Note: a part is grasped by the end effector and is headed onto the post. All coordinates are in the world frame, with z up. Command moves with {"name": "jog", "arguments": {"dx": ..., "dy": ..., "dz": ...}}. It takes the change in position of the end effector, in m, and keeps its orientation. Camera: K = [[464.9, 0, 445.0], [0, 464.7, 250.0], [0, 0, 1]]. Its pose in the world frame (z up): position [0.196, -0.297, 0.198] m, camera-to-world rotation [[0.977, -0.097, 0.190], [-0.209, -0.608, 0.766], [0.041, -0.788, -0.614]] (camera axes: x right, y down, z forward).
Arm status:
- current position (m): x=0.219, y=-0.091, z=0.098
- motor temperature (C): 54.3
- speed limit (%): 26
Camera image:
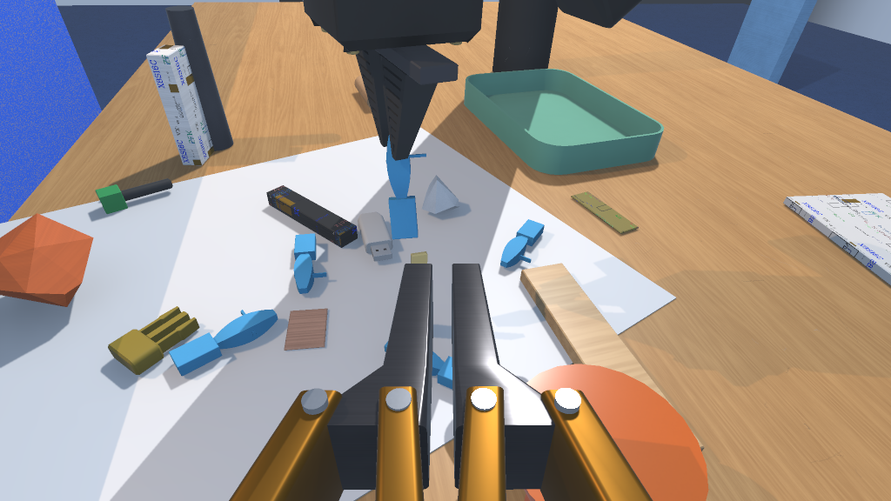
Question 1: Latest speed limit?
26%

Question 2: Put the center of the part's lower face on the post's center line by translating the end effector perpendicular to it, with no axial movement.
{"name": "jog", "arguments": {"dx": 0.005, "dy": -0.012, "dz": 0.000}}

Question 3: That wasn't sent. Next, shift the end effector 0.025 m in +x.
{"name": "jog", "arguments": {"dx": 0.025, "dy": 0.000, "dz": 0.000}}
